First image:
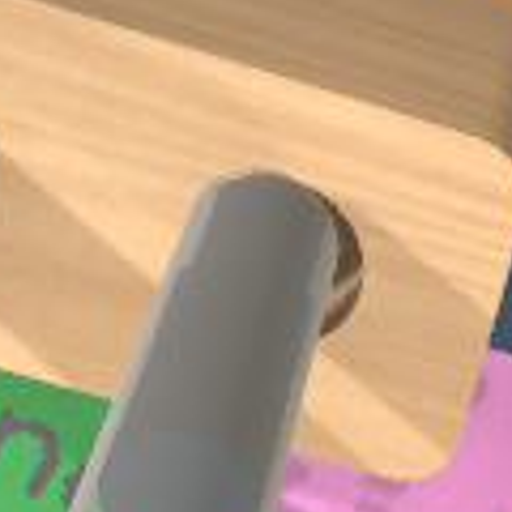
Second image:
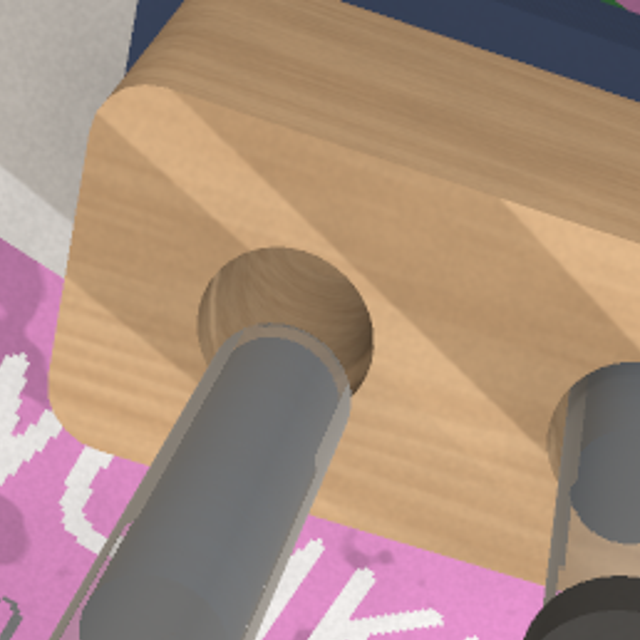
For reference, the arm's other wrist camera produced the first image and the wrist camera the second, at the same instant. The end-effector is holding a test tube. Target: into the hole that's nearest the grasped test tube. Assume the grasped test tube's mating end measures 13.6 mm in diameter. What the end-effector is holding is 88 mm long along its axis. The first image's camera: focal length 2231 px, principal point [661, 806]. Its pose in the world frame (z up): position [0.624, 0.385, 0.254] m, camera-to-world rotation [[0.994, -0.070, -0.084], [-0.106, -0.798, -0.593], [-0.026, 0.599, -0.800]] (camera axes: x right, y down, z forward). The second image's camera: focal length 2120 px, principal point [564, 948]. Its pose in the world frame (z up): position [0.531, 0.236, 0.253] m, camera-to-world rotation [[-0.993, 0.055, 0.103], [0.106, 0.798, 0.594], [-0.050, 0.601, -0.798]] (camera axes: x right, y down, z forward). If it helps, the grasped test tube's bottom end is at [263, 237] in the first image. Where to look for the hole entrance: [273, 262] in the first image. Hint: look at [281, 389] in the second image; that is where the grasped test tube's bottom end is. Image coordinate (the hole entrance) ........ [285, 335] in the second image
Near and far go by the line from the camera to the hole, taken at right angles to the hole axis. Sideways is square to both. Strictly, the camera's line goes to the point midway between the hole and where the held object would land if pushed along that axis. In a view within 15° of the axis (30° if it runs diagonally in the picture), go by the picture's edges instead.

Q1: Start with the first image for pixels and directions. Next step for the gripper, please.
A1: Swing the test tube's tail end 2 degrees left, pivoting on its tip. Shift the test tube 1.6 mm right and 3.5 mm away from the camera. Then slide it straight in.
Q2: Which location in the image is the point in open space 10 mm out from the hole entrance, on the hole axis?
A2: [254, 308]
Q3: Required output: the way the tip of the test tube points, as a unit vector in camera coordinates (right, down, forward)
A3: [-0.02, -0.59, 0.80]
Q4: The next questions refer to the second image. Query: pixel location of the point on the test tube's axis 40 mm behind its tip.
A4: [181, 588]
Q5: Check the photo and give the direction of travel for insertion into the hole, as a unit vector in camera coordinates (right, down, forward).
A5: [0.05, -0.60, 0.80]
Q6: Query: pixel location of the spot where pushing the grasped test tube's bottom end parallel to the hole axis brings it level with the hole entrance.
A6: [287, 374]
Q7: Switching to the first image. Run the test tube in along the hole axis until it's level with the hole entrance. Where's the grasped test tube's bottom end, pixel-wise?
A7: [270, 222]
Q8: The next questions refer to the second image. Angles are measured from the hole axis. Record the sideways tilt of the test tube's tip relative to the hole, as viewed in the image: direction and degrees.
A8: Right, 2°
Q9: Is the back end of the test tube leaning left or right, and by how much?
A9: Left, 2°
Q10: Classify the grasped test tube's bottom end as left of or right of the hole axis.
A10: right
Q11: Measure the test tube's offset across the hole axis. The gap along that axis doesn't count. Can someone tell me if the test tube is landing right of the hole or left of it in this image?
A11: It's landing right of it.
